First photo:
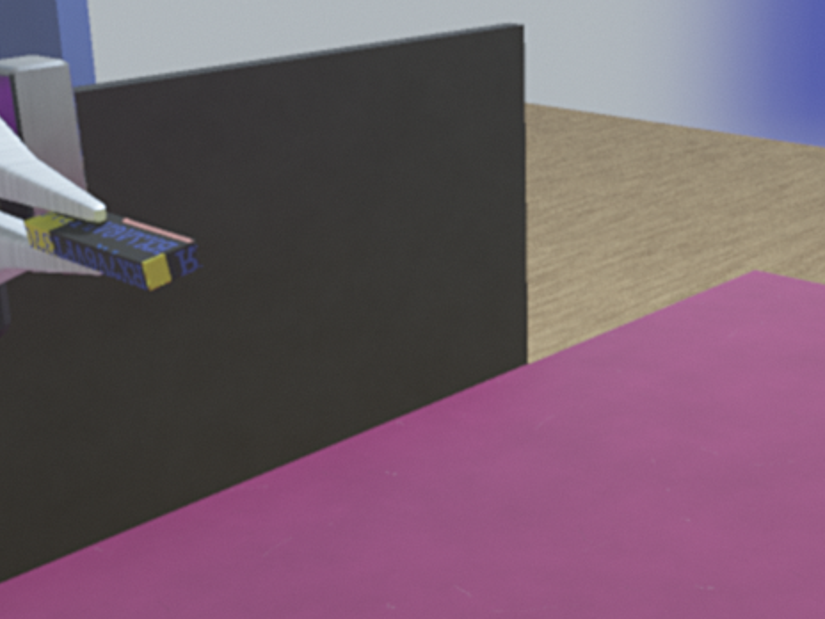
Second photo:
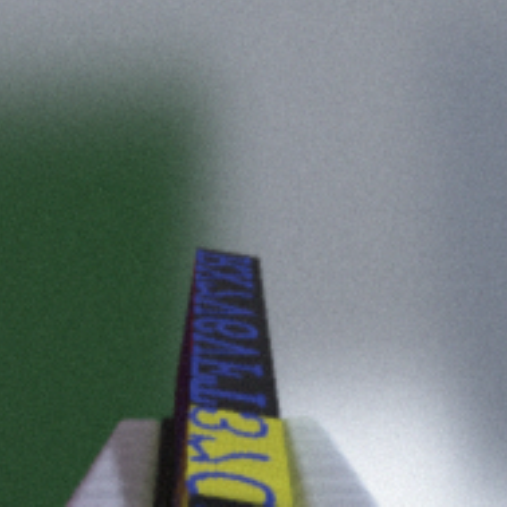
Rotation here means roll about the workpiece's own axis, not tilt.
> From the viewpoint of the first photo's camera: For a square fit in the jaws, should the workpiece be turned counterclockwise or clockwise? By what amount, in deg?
Clockwise, 10°
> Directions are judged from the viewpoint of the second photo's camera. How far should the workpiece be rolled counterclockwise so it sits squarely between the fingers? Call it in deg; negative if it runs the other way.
10
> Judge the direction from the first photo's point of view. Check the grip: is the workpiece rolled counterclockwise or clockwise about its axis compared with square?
Counterclockwise
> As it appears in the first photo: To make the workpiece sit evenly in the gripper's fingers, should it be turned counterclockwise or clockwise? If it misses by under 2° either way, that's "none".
Clockwise
